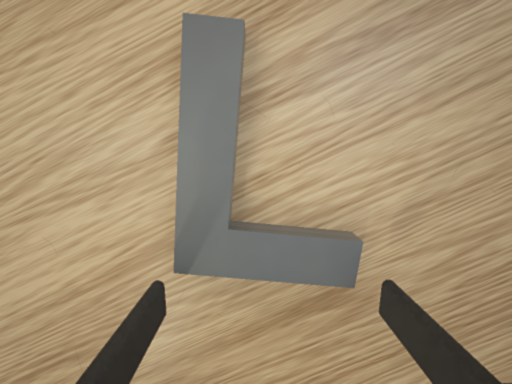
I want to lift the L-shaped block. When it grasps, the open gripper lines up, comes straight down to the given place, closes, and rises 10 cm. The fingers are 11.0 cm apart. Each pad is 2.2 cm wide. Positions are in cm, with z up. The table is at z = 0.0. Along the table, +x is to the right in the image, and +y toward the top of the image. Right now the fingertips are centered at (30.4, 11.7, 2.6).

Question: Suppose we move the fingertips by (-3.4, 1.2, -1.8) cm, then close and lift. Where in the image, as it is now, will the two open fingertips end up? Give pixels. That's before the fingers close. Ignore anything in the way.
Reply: (117, 259) and (305, 258)

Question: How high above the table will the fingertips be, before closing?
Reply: 0.8 cm

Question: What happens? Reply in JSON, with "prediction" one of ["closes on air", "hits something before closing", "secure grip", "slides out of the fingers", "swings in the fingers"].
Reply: {"prediction": "hits something before closing"}
